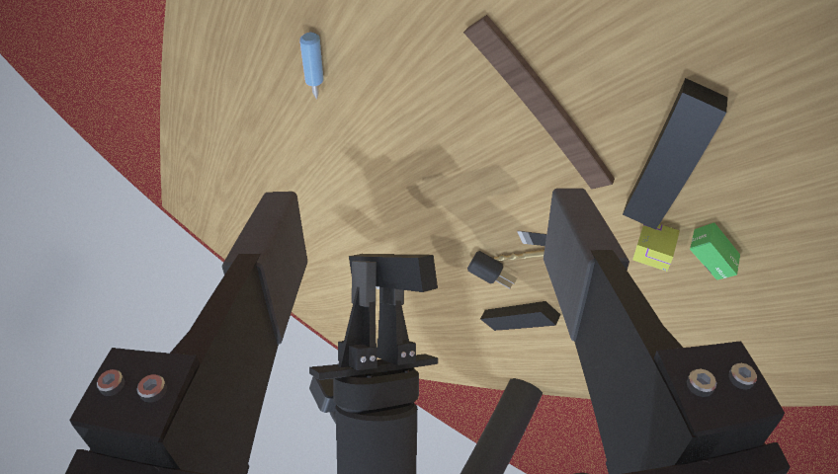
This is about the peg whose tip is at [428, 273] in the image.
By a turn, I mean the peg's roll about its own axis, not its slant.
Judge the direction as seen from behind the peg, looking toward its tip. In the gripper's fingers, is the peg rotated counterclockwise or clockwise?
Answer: clockwise
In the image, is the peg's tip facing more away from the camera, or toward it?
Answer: toward
